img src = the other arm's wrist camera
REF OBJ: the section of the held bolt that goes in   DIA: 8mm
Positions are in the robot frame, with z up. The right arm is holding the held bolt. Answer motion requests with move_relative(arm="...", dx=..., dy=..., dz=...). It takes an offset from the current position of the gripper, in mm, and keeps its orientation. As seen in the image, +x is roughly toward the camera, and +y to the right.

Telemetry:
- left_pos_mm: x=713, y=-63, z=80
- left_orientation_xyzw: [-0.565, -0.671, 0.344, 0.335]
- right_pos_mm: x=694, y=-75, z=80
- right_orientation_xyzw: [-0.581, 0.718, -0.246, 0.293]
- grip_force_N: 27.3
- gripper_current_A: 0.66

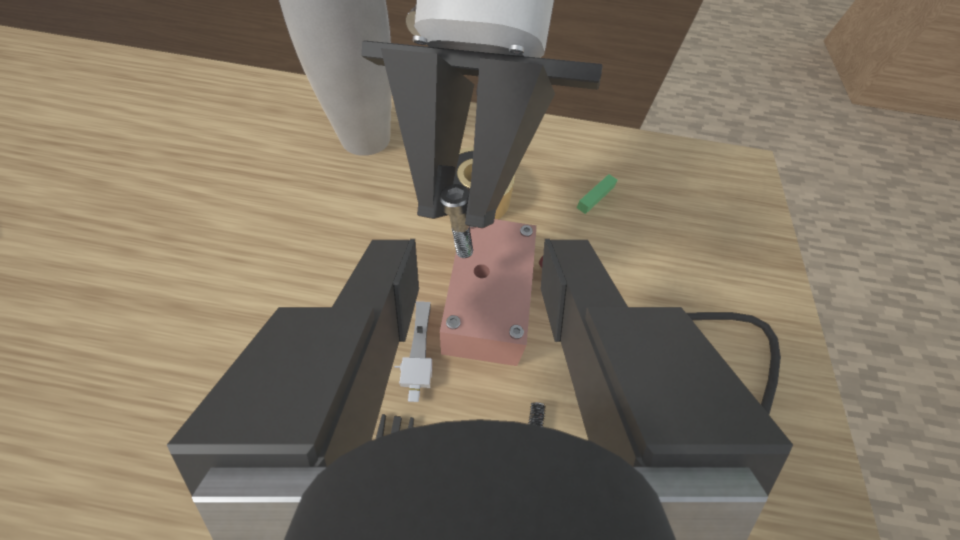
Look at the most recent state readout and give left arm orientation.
[-0.565, -0.671, 0.344, 0.335]
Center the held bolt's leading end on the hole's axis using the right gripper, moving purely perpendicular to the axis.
move_relative(arm="right", dx=-5, dy=9, dz=0)
